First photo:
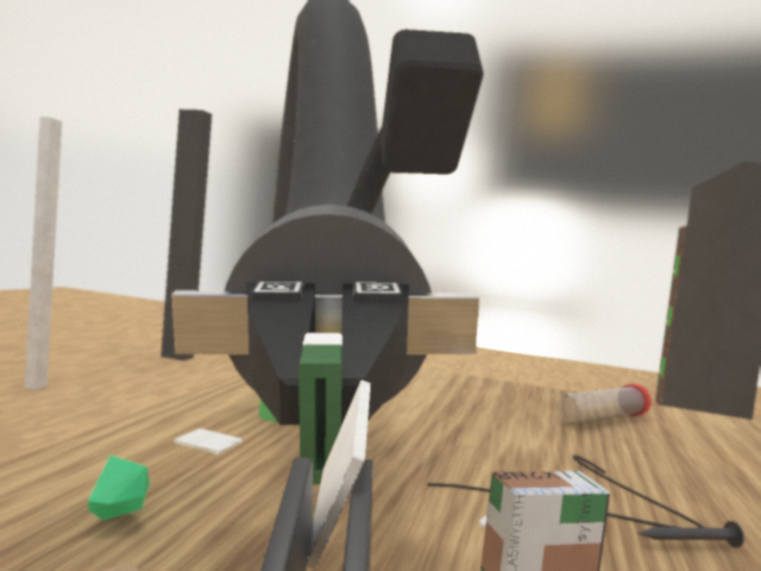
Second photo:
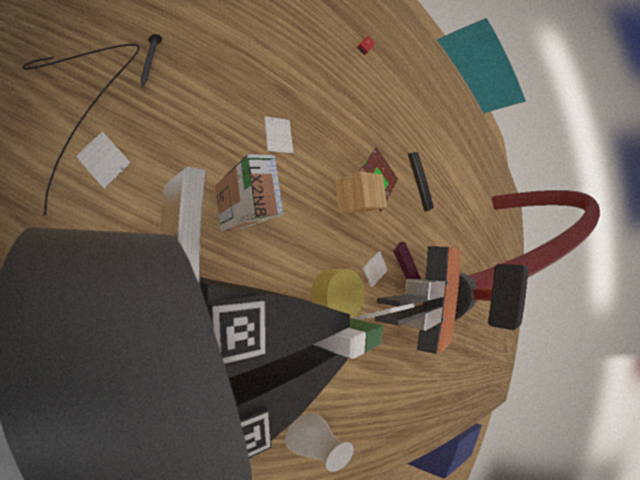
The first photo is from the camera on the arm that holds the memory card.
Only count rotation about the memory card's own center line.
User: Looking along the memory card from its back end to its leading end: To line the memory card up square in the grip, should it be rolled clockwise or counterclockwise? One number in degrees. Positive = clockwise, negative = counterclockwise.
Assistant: -21
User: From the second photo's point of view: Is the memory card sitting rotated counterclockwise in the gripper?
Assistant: Yes
